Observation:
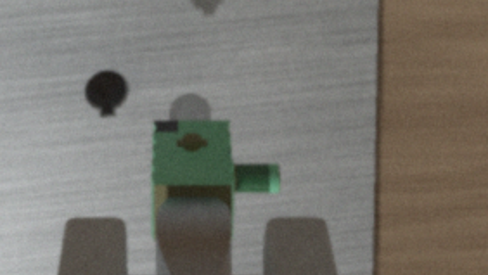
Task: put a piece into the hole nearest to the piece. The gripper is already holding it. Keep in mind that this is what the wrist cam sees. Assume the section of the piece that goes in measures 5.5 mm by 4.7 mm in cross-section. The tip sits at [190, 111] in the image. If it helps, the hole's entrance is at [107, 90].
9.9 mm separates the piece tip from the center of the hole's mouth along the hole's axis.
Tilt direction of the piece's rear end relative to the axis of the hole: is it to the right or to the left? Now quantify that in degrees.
Left, 11 degrees
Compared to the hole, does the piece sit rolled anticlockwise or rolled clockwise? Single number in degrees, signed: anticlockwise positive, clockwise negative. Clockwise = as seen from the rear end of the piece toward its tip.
-1
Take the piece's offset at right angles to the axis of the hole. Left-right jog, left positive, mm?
8 mm
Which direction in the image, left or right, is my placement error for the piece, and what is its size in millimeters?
Right, 8 mm
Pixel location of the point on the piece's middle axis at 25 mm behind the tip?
[193, 246]
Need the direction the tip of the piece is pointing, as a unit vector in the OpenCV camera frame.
[0.00, -0.29, 0.96]
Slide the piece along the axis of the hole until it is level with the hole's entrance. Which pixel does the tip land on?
[174, 75]
